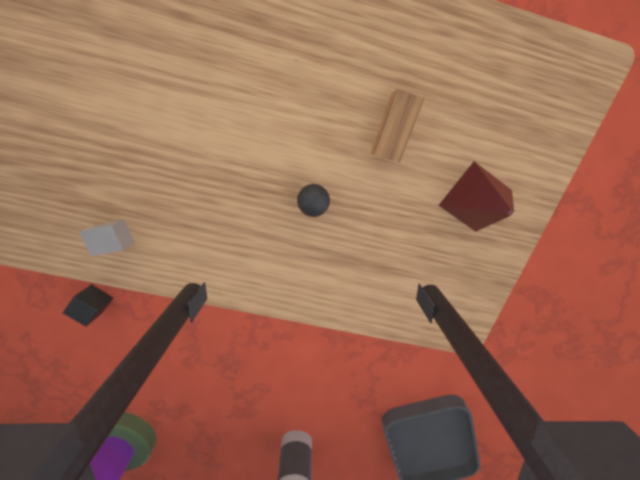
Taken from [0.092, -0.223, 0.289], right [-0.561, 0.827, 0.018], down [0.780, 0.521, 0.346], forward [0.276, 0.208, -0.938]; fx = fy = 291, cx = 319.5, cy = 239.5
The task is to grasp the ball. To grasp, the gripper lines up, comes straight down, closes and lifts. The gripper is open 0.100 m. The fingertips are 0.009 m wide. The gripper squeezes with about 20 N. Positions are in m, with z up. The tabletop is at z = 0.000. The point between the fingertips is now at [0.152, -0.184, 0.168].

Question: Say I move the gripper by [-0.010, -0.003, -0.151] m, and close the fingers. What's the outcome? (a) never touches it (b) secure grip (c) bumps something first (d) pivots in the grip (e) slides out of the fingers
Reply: b
